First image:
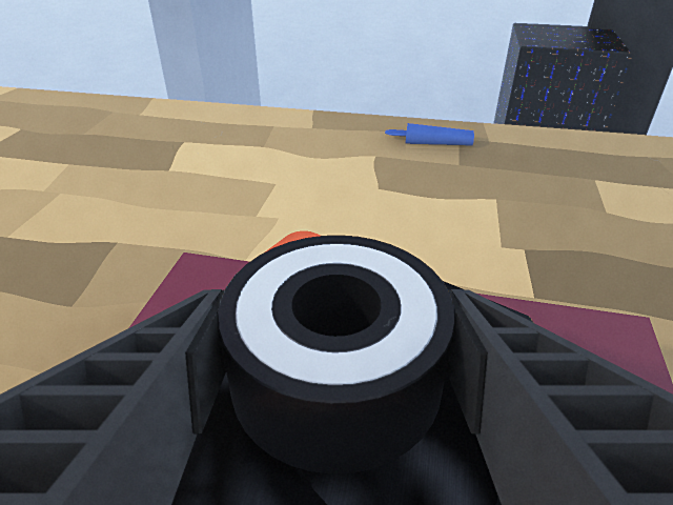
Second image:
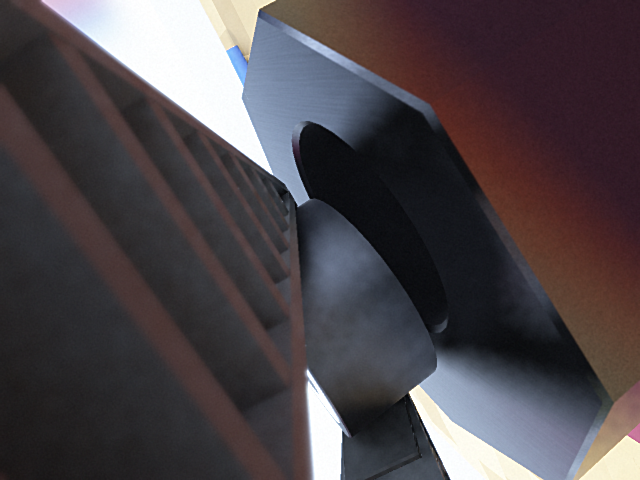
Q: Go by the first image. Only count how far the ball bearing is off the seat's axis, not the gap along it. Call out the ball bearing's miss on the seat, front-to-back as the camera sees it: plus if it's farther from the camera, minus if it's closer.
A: +8.3 mm

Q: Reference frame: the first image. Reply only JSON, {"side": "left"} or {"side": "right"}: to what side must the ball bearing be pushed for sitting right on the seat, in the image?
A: {"side": "right"}

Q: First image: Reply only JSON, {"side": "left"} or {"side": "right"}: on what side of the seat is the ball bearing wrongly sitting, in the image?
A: {"side": "left"}

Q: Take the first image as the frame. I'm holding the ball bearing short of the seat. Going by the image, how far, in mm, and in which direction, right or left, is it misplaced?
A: 15.0 mm, left
